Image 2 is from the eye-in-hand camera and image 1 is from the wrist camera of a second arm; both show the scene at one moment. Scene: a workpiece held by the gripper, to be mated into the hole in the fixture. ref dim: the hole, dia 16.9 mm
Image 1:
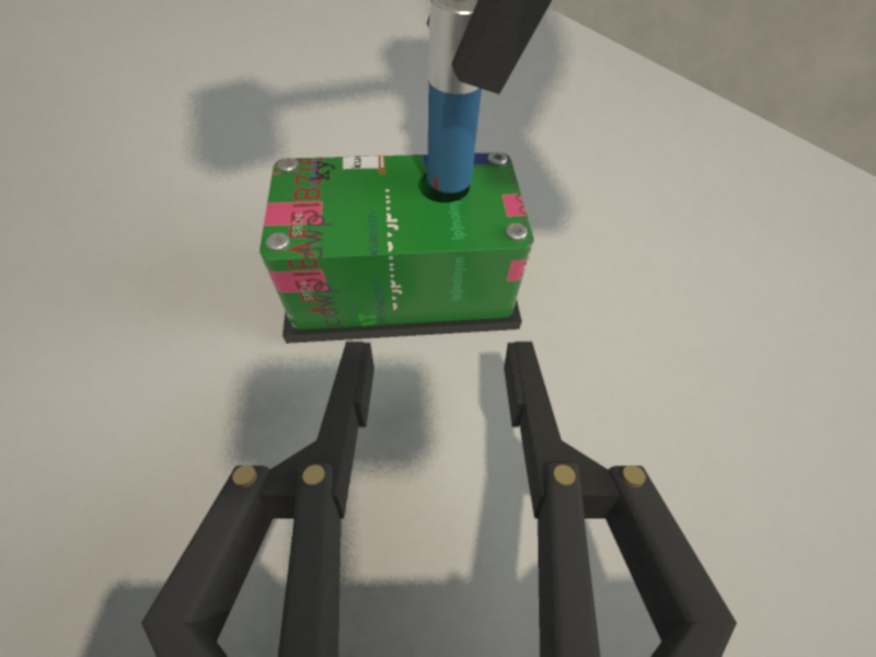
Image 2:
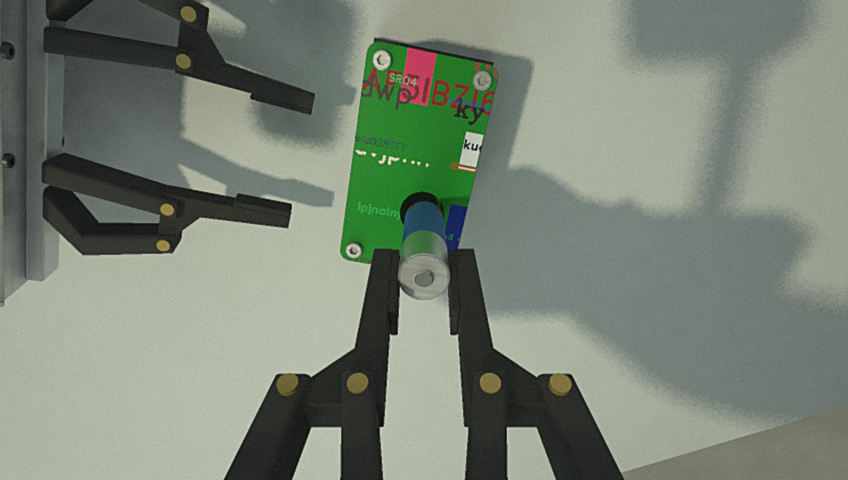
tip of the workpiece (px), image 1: [449, 178]
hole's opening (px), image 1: [444, 185]
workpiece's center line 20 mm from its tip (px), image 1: [453, 120]
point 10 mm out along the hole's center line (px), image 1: [445, 158]
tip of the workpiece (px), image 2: [423, 219]
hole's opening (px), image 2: [422, 213]
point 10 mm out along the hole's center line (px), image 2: [421, 221]
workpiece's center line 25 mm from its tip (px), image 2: [423, 244]
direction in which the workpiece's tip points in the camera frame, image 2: [0.00, -0.36, 0.93]
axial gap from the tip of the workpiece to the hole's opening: 1.7 mm
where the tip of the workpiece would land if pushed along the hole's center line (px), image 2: [423, 218]
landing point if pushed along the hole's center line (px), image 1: [448, 182]

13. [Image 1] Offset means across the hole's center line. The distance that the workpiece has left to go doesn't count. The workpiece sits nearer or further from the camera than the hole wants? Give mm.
Further, 1.3 mm.

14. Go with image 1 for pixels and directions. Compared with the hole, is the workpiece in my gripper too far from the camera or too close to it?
It's too far from the camera.

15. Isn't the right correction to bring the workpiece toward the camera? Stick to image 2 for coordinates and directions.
Yes

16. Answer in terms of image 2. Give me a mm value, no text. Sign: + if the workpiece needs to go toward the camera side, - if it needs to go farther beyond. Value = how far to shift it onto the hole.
1.8
